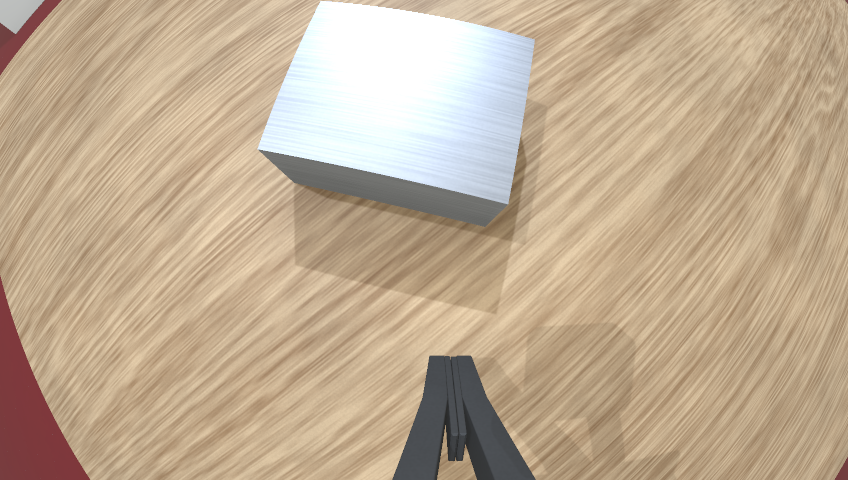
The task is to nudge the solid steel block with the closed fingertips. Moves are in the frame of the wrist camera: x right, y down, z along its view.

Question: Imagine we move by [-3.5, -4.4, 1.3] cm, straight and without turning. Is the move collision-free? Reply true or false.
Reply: true

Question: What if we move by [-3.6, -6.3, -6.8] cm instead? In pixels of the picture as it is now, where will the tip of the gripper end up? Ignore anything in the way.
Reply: [214, 65]

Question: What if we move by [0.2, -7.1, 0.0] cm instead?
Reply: [455, 131]

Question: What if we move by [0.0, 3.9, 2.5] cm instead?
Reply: [443, 439]

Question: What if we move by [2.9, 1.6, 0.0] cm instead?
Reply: [538, 411]

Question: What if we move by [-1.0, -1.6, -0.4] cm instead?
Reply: [415, 319]
